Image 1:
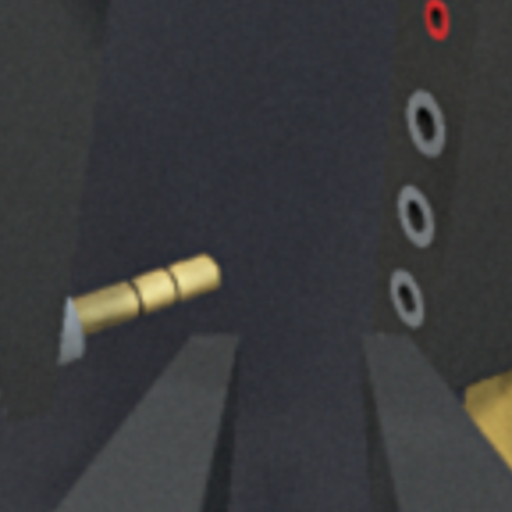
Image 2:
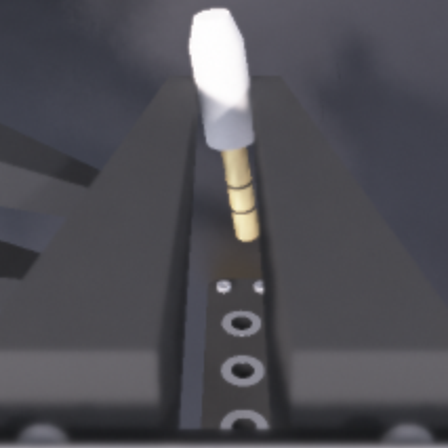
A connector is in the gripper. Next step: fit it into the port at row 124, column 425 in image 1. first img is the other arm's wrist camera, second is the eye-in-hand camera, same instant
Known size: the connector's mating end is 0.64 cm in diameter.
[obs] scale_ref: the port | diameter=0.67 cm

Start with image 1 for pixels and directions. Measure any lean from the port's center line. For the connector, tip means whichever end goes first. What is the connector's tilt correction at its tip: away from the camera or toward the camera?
The tip needs 10° toward the camera.
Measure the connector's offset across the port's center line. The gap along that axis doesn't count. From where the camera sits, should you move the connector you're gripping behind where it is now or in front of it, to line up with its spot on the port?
In front
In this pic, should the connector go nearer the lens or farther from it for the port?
Nearer
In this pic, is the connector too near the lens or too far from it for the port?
Too far
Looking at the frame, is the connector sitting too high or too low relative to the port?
Too low
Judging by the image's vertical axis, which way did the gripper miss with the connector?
Down
